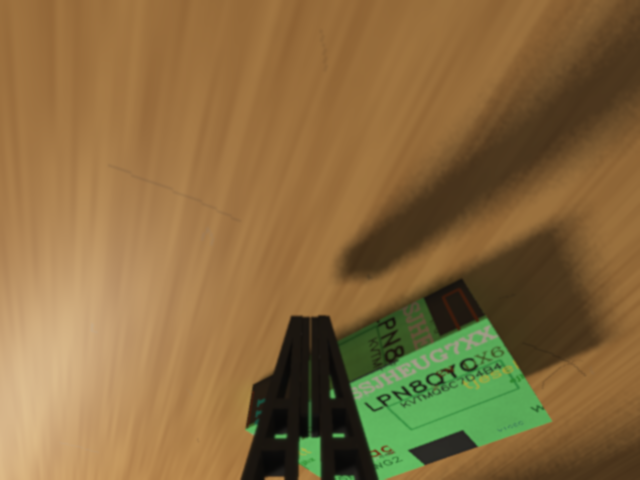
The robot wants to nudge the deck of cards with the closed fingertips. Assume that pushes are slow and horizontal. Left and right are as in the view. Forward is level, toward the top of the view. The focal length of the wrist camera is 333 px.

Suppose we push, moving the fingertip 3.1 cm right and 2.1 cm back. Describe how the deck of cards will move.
It slides, and turns clockwise by about 20° (seen from above).

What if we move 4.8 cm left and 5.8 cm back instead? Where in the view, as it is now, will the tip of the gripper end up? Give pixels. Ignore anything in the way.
(184, 438)

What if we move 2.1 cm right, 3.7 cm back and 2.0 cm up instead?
(383, 465)

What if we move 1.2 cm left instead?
(268, 327)

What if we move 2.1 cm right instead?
(382, 325)
